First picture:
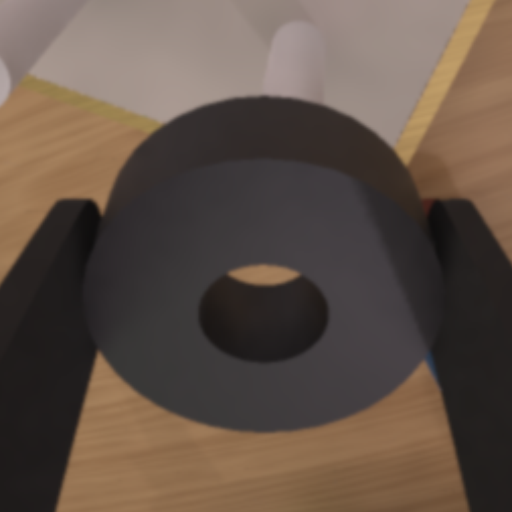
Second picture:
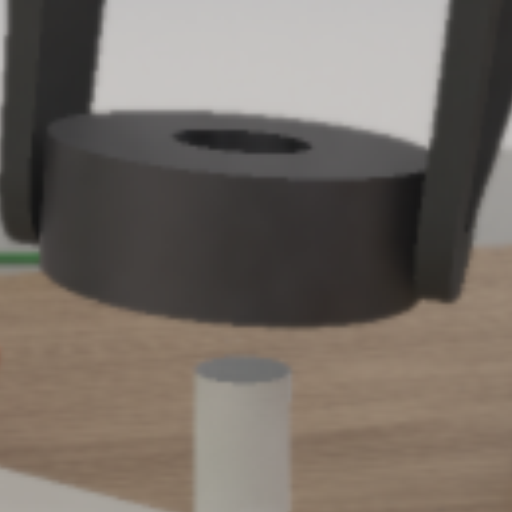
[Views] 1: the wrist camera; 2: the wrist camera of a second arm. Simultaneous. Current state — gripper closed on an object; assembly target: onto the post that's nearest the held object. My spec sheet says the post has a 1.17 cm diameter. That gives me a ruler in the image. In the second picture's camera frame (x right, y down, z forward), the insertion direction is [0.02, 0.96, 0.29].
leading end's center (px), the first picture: [264, 240]
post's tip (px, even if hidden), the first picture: [280, 188]
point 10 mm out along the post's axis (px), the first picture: [275, 227]
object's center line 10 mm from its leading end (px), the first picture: [263, 284]
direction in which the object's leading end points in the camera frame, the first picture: [0.00, -0.48, 0.87]
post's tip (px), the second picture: [242, 369]
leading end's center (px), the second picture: [228, 277]
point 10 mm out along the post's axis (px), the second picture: [243, 289]
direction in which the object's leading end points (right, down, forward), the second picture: [-0.06, 0.95, 0.30]
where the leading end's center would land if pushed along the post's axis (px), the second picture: [228, 371]
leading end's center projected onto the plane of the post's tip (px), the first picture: [271, 194]
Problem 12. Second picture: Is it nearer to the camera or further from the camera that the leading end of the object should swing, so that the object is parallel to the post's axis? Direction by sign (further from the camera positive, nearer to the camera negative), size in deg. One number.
0.1
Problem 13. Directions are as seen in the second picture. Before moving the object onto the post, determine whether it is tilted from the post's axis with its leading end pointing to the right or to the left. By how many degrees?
4.8° left
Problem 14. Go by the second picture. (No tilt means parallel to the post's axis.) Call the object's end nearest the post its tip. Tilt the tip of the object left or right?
Right
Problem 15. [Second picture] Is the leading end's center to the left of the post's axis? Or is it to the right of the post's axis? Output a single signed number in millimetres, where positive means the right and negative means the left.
-2
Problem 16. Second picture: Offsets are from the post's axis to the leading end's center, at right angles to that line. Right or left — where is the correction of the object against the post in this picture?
Right
